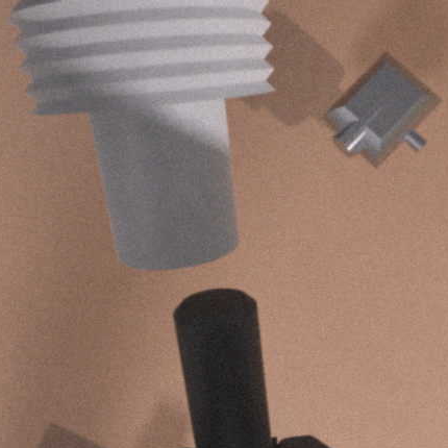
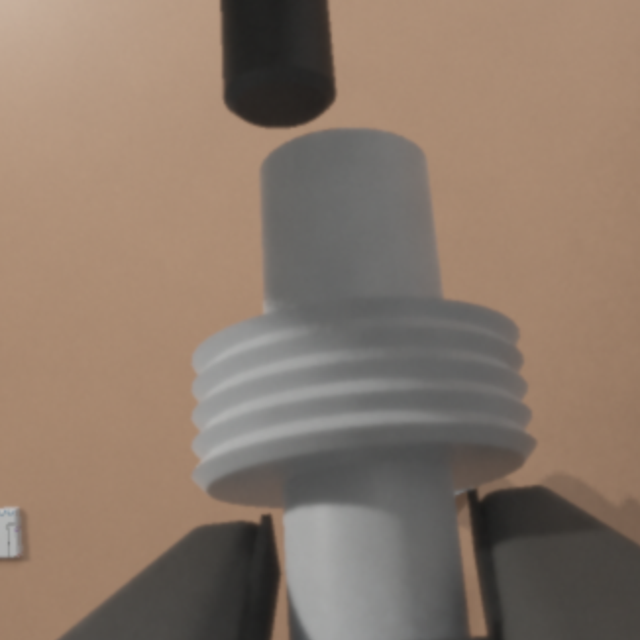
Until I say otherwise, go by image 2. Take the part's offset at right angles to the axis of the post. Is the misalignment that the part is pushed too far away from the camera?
Yes
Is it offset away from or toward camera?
Away
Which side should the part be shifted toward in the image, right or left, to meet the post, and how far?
Left, 6.1 mm
